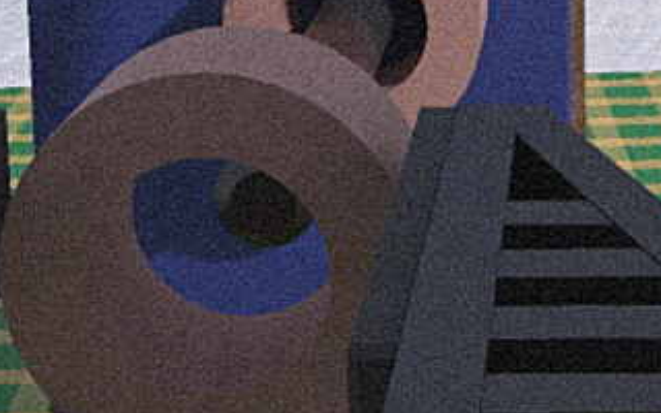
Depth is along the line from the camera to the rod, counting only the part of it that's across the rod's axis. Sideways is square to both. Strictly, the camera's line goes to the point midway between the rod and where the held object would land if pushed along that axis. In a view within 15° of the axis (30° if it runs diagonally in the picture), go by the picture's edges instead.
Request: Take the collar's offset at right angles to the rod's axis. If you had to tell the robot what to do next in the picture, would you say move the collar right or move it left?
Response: I'd say move it right.

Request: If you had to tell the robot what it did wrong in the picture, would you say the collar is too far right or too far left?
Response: I'd say it's too far left.

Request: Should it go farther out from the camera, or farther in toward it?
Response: Farther out from the camera, 1.8 mm.

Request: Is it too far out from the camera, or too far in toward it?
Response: Too far in toward the camera, 1.8 mm.
